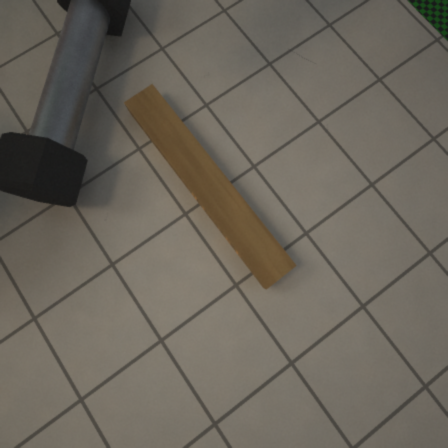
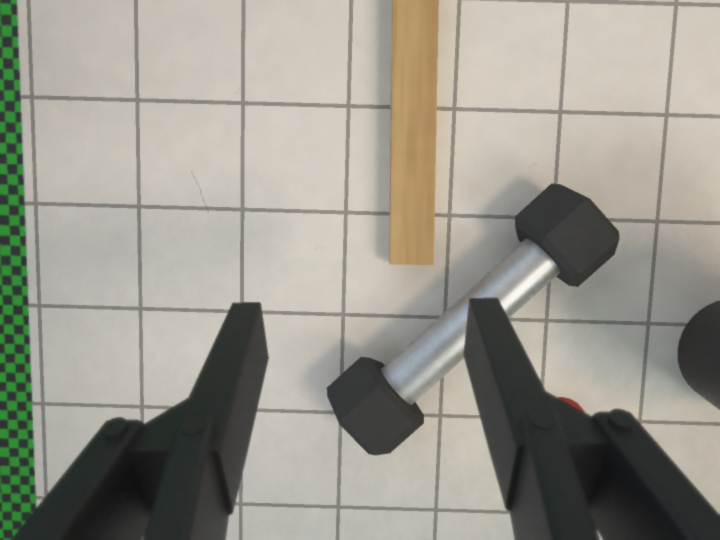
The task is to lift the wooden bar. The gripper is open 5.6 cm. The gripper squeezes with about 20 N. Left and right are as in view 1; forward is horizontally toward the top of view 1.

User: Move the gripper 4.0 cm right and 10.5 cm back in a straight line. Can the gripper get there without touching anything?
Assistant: Yes
